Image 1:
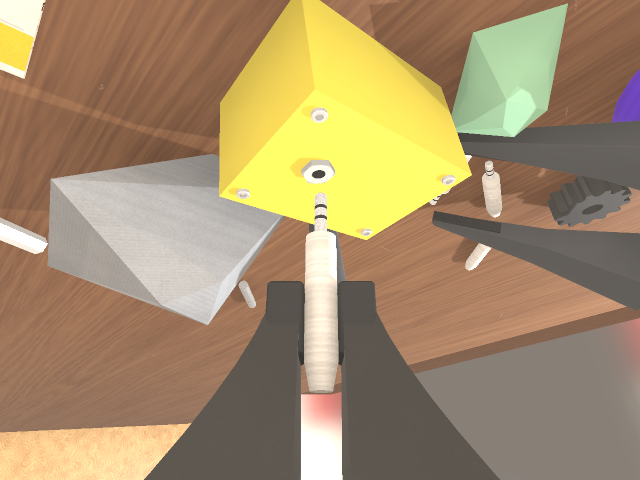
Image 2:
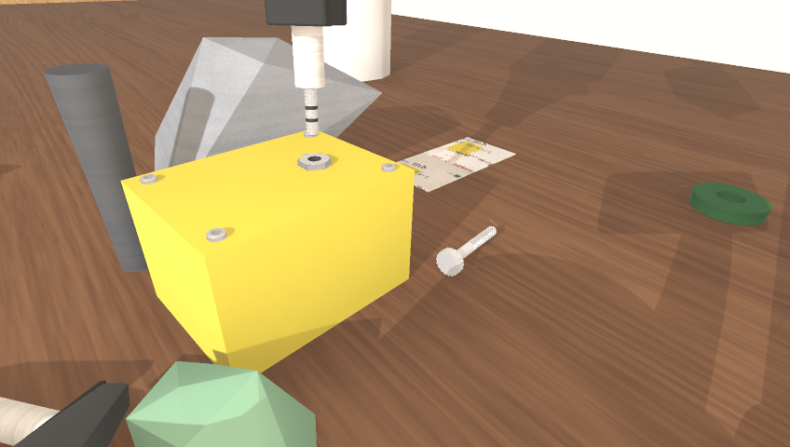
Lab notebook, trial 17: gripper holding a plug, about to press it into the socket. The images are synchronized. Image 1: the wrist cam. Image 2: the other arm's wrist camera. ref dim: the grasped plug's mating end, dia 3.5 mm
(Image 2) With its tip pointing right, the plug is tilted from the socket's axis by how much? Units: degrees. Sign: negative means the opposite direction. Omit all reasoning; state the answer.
-1
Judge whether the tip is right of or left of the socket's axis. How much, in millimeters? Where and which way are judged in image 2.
0.0 mm
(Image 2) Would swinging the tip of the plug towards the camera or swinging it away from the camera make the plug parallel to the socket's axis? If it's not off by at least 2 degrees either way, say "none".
away
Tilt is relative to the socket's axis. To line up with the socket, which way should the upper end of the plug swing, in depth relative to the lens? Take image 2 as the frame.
Toward the lens
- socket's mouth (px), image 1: [318, 174]
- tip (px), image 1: [320, 194]
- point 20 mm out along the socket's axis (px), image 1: [326, 232]
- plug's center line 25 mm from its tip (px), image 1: [321, 275]
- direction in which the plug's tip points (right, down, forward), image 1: [0.00, -0.89, 0.46]
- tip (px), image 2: [312, 135]
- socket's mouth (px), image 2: [314, 158]
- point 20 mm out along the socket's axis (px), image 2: [309, 92]
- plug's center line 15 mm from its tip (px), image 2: [310, 82]
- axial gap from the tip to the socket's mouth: 7.3 mm
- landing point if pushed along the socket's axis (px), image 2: [314, 158]
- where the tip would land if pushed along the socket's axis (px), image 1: [318, 174]
